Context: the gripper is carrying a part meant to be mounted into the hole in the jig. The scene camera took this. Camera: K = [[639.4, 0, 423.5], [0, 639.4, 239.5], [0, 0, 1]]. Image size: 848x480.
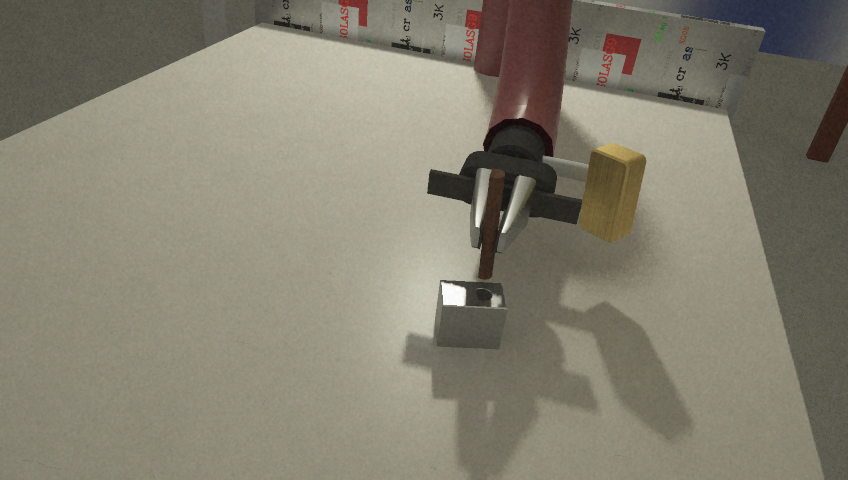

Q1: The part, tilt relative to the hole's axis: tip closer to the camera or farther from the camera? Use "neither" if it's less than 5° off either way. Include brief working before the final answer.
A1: Tip at (483, 274)
50 mm back along its center line: (491, 213)
If it were straight, that would be at (495, 211)
The difference has a component of 2.4 px closer to the camera
At about 0.79 px/mm, that's 2.4 / 0.79 = 3.0 mm
Its top leans asin(3.0 / 50) = 3° that way, so its tip points farther from the camera
=> neither
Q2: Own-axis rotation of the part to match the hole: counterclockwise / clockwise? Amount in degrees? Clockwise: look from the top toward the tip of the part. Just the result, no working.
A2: Counterclockwise, 16°
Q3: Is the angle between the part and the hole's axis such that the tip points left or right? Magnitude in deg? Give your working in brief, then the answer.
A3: Tip at (483, 274)
50 mm back along its center line: (491, 213)
If it were straight, that would be at (495, 211)
The difference has a component of 3.6 px left
At about 1.58 px/mm, that's 3.6 / 1.58 = 2.3 mm
Its top leans asin(2.3 / 50) = 3° that way, so its tip points right
=> Right, 3°
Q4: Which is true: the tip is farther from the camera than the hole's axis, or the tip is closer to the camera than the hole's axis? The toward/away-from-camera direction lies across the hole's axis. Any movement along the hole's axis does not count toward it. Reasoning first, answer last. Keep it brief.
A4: Tip at (483, 274), hole at (482, 294)
Gap along the axis ≈ 6.8 mm
Pushed straight in, it lands at (482, 282)
Its miss has a component of 11.7 px farther from the camera
Scale that way ≈ 0.88 px/mm
Offset = 11.7 / 0.88 = 13.3 mm
=> Farther
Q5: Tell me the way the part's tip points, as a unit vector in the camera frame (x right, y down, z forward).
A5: [-0.04, 0.80, 0.59]
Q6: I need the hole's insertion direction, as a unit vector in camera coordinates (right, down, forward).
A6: [-0.09, 0.83, 0.55]
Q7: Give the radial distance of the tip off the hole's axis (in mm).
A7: 13.3 mm
